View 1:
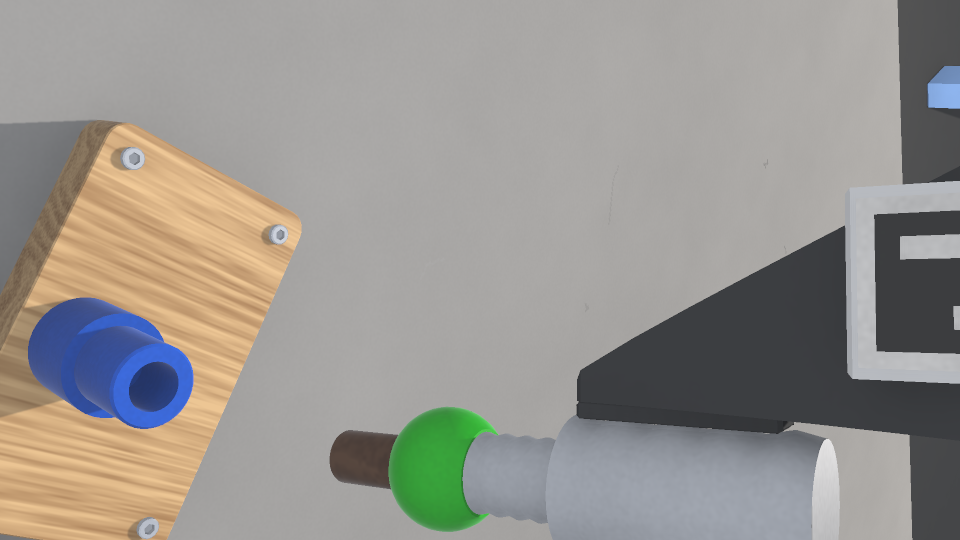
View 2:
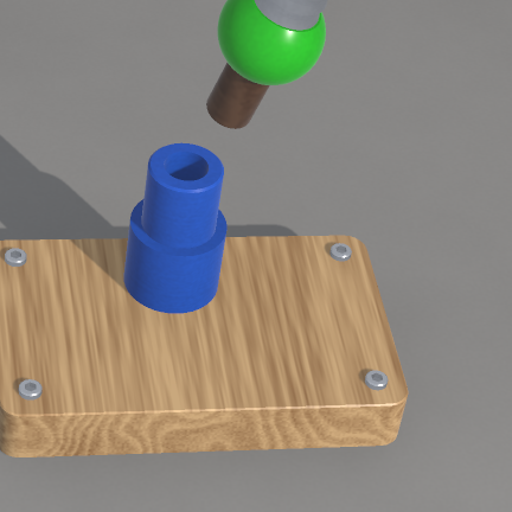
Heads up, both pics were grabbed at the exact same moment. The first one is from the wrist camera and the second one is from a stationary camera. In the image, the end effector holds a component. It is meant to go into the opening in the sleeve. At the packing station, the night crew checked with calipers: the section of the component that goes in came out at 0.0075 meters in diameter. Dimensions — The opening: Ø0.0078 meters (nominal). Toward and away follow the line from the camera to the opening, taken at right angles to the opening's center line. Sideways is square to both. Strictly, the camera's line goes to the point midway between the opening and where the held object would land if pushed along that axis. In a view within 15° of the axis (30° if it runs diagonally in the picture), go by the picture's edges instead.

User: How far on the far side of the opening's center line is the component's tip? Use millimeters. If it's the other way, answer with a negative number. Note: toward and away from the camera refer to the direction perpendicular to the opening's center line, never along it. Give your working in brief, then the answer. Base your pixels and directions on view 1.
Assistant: View 1: tip at (345,456), opening at (154,386)
View 2: tip at (227,112), opening at (186,166)
Let g be the gap along the axis, d the offset away from view 1's camera, and s the offset downward in view 1
s ≈ -4.0 mm
In view 1 it looks 28.0 mm out along the axis: 0.51 g + 0.86 d + 0.02 s = 28.0
In view 2 it looks 9.3 mm out along the axis: 0.77 g - 0.64 d - 0.05 s = 9.3
Solving: g = 26.1 mm, d = 17.2 mm
=> 17.2
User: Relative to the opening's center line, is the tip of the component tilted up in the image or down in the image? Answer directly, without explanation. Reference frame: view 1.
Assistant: down
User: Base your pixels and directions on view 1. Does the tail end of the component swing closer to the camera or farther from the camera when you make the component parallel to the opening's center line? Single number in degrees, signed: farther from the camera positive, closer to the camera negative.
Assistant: -5
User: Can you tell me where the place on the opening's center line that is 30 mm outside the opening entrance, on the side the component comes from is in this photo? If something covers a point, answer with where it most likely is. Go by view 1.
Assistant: (263,446)
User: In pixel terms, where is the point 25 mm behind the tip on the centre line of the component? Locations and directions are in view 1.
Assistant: (493,473)
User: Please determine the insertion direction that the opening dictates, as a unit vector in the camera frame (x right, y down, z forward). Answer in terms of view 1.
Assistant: [-0.72, -0.16, 0.68]
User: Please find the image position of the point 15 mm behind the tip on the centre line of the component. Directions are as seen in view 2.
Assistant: (264,45)
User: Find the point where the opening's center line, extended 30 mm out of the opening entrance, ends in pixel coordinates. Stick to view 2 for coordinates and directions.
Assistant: (205,24)
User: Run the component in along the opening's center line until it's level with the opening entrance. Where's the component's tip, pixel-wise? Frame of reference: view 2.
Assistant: (209,234)
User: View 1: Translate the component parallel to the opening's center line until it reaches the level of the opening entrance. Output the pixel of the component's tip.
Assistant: (249,407)
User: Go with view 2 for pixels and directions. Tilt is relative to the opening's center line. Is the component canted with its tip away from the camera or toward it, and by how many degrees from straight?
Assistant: Tip away from the camera, 4°
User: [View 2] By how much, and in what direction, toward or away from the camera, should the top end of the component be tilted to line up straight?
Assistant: 4° away from the camera
